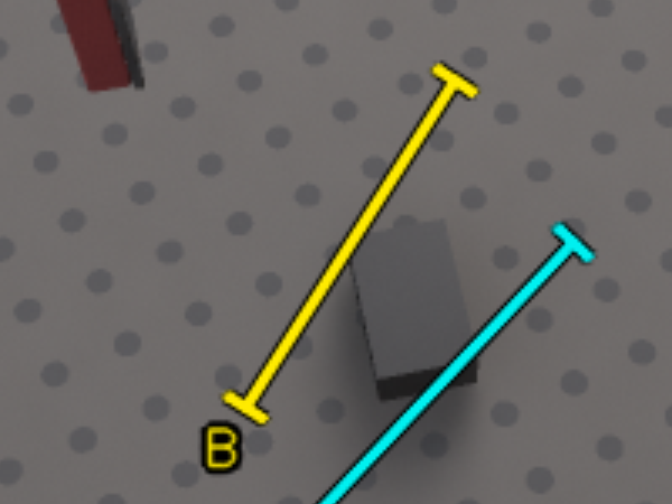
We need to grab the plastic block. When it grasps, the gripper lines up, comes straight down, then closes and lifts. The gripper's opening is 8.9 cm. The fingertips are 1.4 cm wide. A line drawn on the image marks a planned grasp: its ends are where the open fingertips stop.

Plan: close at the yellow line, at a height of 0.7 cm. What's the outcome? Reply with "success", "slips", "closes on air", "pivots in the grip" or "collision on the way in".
slips
